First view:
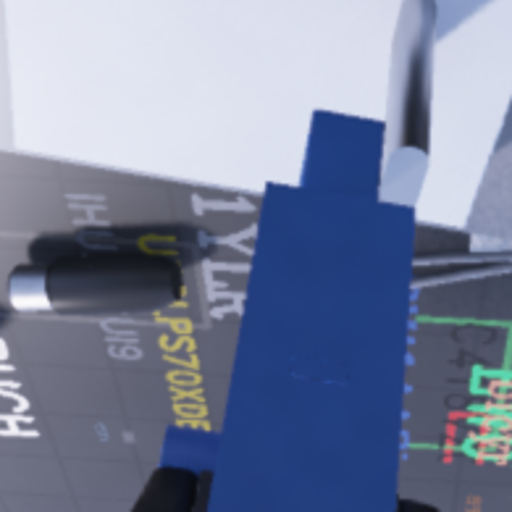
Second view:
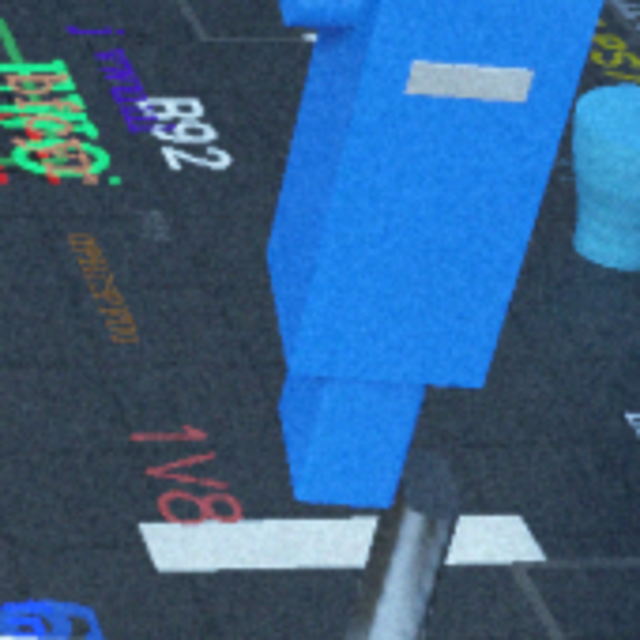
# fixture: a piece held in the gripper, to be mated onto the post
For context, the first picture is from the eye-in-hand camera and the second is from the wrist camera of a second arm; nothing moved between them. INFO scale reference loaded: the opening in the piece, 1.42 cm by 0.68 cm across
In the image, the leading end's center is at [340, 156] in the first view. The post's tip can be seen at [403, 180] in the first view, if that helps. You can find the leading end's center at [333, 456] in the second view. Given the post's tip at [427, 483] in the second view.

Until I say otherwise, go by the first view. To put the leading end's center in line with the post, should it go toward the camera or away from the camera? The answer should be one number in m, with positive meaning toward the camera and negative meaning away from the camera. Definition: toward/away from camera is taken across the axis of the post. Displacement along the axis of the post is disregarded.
-0.0039

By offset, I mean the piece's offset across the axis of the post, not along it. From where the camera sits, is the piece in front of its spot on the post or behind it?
in front

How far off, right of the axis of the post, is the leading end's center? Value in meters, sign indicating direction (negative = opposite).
-0.0090

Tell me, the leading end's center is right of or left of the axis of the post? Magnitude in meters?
Left, 0.0090 m

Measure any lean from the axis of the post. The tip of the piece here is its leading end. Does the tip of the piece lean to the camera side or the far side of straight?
It leans to the camera side, by 2°.

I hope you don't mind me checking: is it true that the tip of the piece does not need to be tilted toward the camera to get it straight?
Yes
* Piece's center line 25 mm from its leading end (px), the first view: [321, 303]
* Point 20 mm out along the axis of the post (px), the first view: [395, 290]
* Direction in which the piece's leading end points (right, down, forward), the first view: [0.06, -0.79, 0.61]
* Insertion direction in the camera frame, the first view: [0.05, -0.76, 0.64]
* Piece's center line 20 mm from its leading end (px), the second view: [379, 285]
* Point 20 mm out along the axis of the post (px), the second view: [478, 308]
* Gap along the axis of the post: 0.0005 m
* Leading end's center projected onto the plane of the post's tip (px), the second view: [332, 461]
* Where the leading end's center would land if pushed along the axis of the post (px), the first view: [340, 154]

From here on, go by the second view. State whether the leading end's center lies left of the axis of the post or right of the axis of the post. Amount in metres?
Left, 0.0098 m

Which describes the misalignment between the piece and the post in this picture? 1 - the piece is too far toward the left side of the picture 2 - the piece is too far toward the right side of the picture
1
